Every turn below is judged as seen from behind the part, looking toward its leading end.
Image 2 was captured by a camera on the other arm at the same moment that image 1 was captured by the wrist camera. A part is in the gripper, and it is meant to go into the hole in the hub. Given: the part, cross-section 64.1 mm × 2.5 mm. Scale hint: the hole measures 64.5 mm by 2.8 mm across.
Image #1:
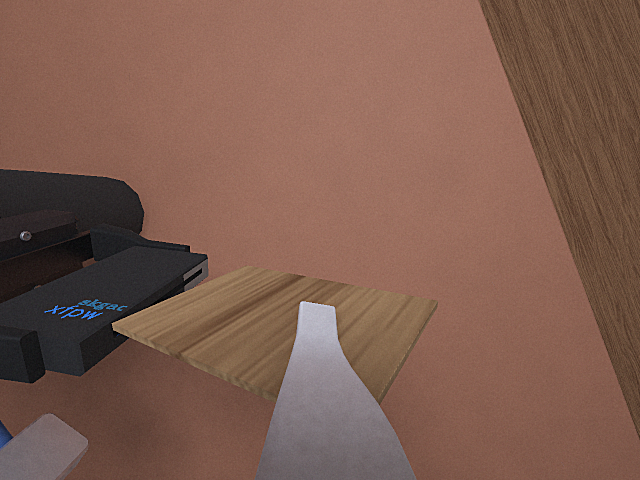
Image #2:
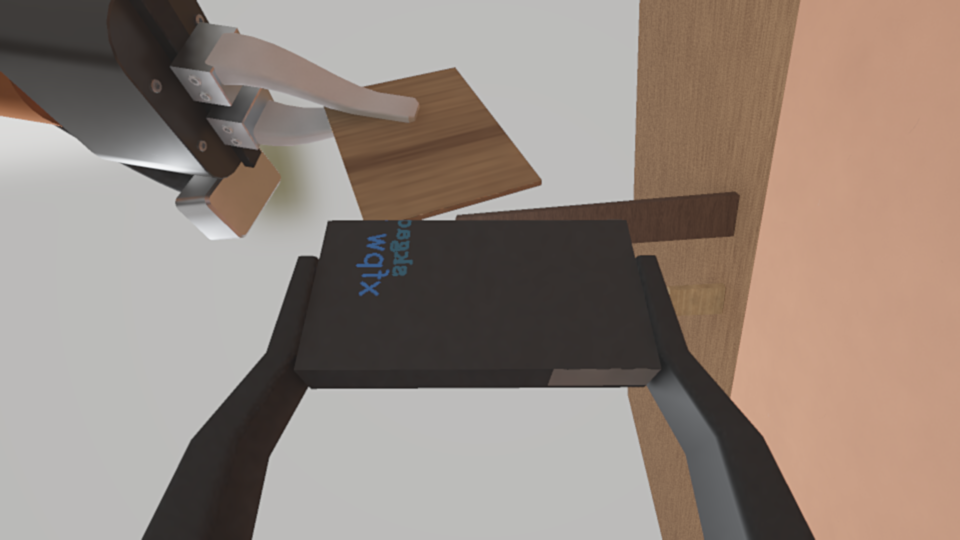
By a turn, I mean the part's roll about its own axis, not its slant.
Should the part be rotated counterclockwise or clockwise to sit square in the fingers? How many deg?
3.5° clockwise
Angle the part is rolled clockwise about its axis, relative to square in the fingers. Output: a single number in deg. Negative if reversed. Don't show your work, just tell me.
-3.5
